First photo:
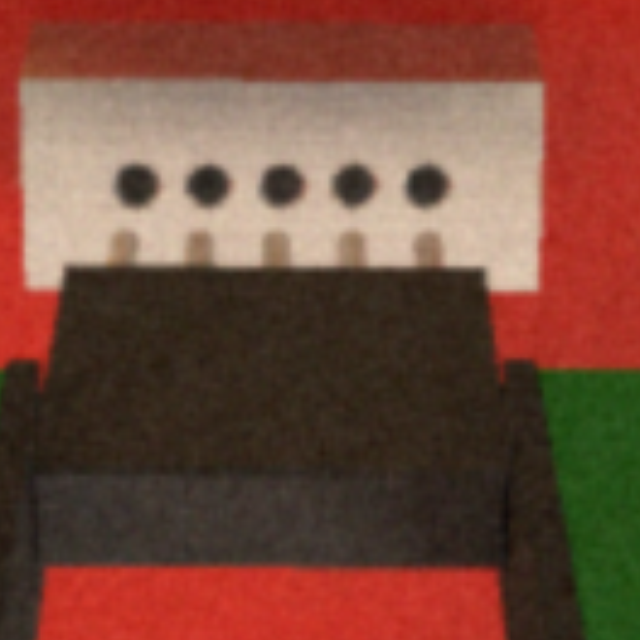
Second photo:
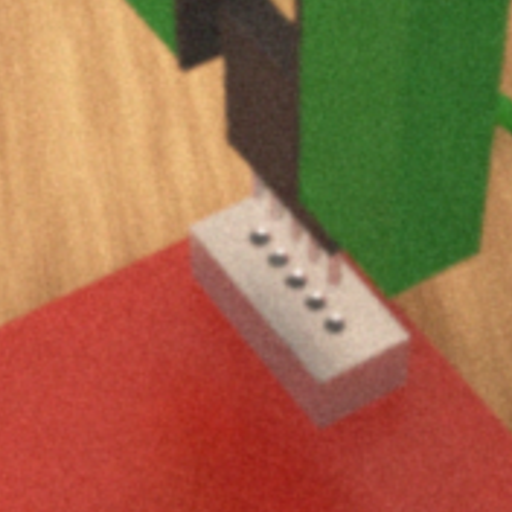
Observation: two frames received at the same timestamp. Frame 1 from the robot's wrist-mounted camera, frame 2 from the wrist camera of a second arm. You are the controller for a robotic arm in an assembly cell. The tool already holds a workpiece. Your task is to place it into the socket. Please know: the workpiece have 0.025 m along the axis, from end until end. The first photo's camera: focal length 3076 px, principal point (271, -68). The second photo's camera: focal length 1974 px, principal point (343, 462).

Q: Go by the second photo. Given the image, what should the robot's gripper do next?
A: It's lined up and straight, so guide it straight in.
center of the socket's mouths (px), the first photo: (281, 186)
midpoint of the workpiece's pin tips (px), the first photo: (276, 243)
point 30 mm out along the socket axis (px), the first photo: (280, 501)
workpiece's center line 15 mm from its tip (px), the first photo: (272, 398)
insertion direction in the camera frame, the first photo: [0.01, -0.33, 0.94]
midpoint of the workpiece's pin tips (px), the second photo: (295, 237)
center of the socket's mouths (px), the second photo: (297, 280)
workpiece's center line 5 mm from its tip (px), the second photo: (295, 203)
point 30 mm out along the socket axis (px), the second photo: (297, 65)
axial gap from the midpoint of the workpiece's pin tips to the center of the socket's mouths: 6.4 mm
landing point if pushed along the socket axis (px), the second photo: (295, 279)
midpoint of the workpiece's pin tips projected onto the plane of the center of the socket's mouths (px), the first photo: (276, 186)
